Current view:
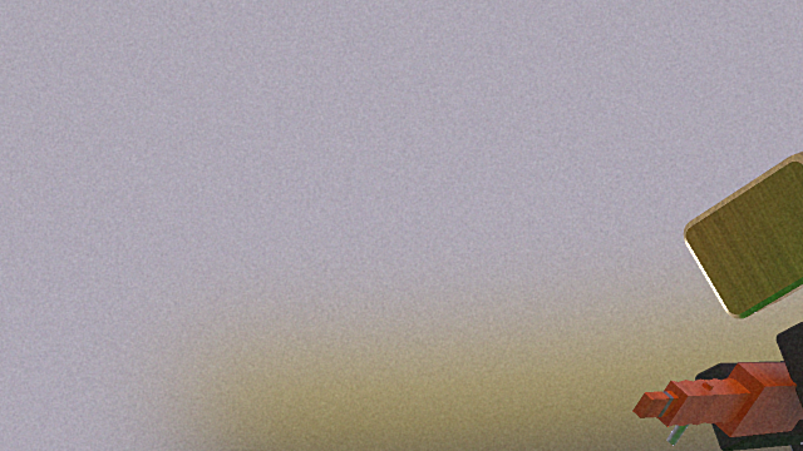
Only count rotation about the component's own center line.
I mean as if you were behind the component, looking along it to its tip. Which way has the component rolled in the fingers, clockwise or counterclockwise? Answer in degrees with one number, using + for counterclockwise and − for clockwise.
-29

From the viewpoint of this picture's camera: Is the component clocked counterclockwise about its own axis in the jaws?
Yes

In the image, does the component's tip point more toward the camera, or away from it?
Toward
